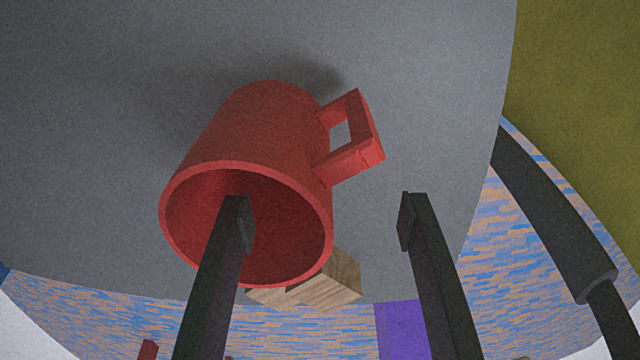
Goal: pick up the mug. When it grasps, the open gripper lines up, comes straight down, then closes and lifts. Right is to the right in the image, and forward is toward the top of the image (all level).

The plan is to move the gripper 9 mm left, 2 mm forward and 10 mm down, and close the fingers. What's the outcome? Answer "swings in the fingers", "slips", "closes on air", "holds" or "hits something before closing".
holds
